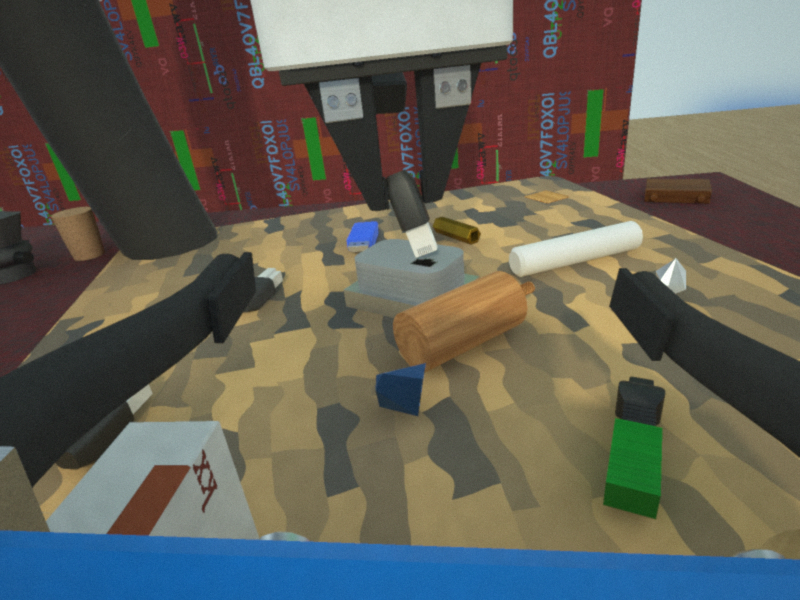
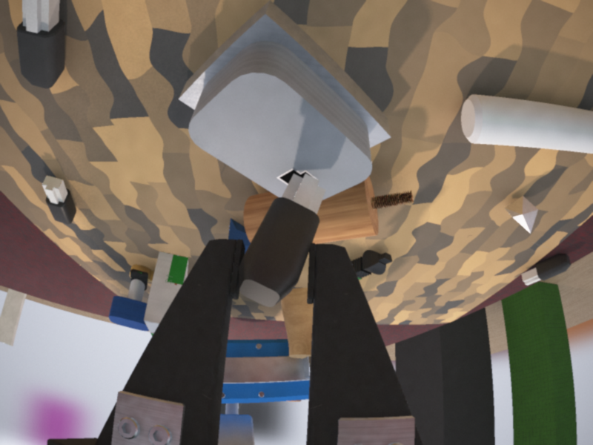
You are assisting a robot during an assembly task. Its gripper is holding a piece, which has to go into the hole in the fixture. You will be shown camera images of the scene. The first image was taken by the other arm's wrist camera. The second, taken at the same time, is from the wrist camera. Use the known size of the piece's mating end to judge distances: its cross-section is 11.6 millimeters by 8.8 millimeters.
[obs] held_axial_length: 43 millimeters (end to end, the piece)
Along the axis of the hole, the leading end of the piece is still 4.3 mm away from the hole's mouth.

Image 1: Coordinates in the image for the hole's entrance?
(423, 263)
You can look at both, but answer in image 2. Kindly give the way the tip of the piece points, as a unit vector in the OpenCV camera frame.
[0.29, -0.66, 0.69]
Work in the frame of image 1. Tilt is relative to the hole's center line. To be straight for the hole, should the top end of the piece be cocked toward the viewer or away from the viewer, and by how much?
Toward the viewer, 11°
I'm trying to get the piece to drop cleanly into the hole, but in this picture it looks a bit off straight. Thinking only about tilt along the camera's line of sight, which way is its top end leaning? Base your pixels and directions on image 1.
Away from the camera
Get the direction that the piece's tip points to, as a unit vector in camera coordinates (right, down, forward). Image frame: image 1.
[0.37, 0.90, 0.24]
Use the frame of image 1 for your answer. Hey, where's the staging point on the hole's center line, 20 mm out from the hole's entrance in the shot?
(420, 226)
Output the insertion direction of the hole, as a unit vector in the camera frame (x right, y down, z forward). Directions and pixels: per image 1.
[0.10, 0.89, 0.45]
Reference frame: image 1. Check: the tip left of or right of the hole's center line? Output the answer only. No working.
right
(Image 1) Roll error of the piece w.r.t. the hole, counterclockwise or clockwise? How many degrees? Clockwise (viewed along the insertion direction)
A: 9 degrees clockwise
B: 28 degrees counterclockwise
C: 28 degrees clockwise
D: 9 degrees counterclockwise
B
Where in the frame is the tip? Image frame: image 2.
(306, 188)
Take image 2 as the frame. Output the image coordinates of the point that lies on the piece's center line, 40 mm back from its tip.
(263, 284)
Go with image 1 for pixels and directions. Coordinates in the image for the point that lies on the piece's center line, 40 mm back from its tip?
(398, 179)
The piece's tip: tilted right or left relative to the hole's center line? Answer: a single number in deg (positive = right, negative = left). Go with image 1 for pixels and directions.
17
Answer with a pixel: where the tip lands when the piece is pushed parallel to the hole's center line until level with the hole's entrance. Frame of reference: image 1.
(427, 260)
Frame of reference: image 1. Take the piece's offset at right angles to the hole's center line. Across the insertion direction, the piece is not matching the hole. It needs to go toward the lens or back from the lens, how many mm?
Toward the lens, 3.1 mm.
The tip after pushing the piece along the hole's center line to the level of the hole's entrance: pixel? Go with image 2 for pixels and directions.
(306, 177)
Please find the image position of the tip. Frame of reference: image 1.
(427, 252)
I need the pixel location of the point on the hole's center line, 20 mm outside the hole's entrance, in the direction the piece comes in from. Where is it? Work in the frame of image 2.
(294, 233)
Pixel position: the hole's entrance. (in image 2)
(298, 182)
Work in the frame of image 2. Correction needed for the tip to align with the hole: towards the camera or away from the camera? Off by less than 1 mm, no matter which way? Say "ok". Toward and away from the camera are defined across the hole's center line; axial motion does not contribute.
away
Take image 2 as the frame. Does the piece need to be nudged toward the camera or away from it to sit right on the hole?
Away from it
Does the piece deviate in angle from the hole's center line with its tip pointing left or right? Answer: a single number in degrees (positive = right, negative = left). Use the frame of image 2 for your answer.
14
